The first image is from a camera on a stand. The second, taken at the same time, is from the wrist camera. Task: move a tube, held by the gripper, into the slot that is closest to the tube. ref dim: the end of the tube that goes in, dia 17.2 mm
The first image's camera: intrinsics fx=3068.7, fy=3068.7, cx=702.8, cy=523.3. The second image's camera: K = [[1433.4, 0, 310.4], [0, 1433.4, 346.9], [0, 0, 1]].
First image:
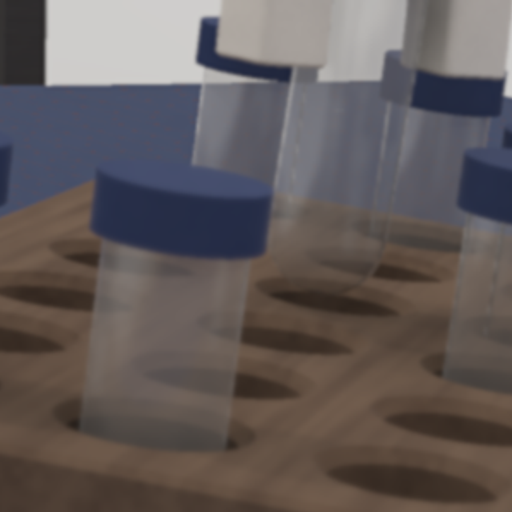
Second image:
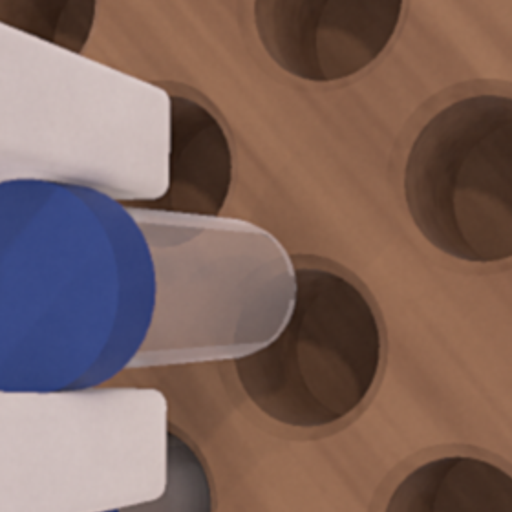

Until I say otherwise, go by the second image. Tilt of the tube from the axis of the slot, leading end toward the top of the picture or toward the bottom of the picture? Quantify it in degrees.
2.2° up

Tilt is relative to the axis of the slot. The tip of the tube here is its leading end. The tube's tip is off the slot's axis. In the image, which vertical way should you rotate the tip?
Down

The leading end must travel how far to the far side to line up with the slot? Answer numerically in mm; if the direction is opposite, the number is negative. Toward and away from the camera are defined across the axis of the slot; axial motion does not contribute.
-5.9

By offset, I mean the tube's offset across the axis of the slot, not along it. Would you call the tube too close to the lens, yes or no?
No

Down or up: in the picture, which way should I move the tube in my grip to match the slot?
down

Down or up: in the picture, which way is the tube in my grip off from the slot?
up
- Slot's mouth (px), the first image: (335, 296)
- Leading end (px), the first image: (317, 292)
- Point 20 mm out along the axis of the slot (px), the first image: (354, 164)
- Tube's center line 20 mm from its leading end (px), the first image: (339, 157)
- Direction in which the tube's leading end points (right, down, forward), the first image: [-0.19, 0.96, 0.22]
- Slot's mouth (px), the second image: (299, 347)
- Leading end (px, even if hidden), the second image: (255, 288)
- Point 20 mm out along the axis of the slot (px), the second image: (232, 347)
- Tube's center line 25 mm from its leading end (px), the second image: (163, 288)
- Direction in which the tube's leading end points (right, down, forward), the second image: [0.38, -0.04, 0.93]
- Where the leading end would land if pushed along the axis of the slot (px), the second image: (261, 289)
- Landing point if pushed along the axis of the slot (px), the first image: (315, 305)

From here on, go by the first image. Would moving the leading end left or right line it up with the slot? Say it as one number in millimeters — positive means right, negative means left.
2.8
